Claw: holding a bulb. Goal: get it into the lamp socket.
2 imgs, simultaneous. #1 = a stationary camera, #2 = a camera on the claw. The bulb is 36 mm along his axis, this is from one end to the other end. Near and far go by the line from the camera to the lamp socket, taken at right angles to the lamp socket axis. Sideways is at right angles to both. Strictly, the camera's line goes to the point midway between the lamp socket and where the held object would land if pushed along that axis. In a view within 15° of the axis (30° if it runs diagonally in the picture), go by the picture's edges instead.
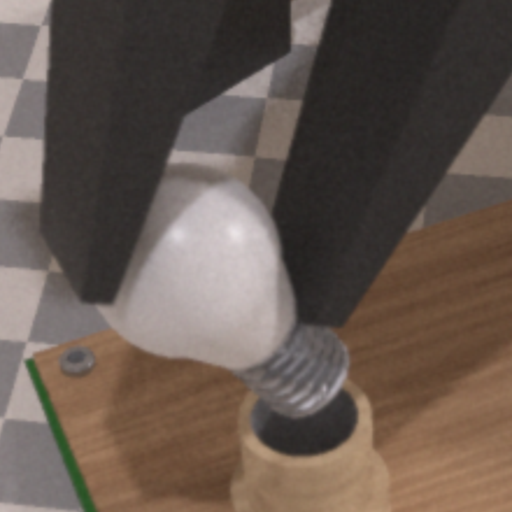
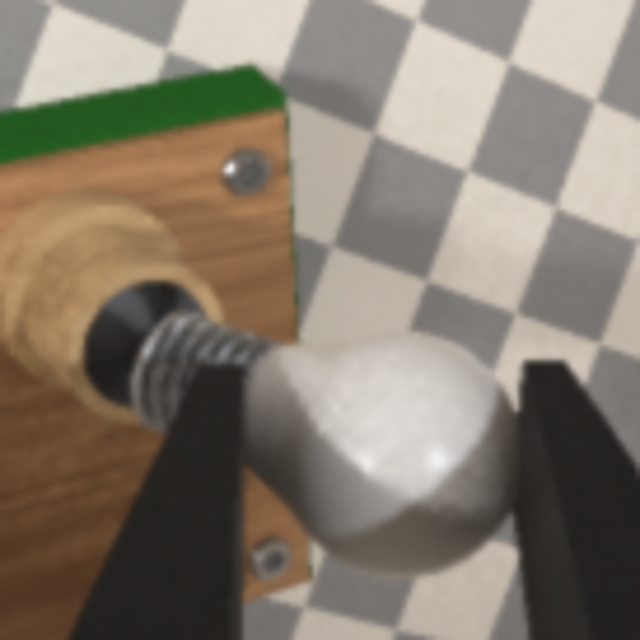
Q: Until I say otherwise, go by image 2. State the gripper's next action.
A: Tilt the bulb's back end 19 deg toward the bottom of the picture and 25 deg nearer to the camera, pivoting on its leading end. Shift the bulb 1.1 mm further from the camera. Then slide it straight in.
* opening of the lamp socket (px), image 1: (304, 416)
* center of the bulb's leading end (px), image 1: (310, 377)
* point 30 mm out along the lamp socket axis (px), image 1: (289, 234)
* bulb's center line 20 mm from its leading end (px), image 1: (212, 287)
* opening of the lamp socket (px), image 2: (146, 344)
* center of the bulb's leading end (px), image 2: (165, 368)
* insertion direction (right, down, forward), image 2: [-0.46, -0.31, 0.83]
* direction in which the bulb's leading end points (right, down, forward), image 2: [-0.85, -0.27, 0.45]
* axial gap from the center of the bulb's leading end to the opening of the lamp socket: 7.1 mm
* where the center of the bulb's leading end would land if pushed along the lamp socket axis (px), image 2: (137, 341)
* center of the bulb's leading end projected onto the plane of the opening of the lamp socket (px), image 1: (313, 417)
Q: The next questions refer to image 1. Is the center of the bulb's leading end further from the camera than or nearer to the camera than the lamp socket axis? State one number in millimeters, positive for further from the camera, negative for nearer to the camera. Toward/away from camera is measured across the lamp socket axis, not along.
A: -0.2
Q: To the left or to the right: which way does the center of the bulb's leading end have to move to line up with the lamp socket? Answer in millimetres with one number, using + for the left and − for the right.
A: +1.1
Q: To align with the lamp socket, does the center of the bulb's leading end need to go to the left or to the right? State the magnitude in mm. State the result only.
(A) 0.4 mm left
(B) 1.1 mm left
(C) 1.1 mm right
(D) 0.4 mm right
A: B
